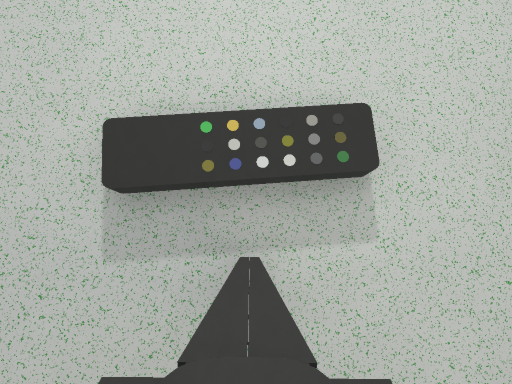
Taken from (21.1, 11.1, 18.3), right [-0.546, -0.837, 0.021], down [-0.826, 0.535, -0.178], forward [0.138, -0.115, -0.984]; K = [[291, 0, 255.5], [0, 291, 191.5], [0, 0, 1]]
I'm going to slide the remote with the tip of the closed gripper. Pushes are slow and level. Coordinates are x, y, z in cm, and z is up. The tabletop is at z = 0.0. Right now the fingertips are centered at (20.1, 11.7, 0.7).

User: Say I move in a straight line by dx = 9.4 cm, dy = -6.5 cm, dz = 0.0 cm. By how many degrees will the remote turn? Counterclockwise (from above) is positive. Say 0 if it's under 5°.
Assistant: 32

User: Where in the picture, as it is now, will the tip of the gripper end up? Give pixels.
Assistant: (255, 85)

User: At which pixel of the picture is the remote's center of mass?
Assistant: (241, 148)

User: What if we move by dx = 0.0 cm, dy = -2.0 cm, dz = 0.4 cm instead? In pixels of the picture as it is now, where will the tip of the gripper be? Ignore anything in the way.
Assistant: (278, 246)
